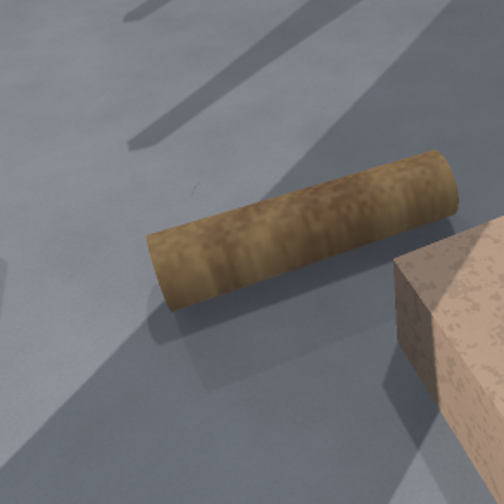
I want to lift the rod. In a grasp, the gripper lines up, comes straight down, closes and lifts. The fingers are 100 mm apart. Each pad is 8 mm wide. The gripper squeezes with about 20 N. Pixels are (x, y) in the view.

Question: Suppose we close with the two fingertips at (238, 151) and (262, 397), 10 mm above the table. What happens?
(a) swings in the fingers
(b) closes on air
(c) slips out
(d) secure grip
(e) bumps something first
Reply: d
